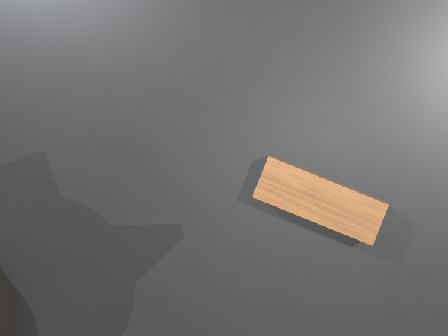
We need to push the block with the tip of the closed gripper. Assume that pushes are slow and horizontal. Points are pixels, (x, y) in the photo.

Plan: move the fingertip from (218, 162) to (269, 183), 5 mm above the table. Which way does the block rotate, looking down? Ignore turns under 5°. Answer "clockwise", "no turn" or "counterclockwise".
no turn
